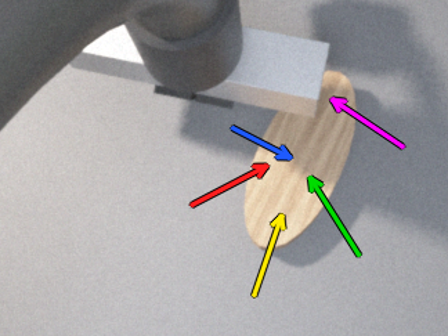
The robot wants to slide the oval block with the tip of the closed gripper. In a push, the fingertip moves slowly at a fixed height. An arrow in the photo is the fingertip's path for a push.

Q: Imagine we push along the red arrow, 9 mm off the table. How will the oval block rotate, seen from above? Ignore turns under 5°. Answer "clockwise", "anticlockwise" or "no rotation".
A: no rotation
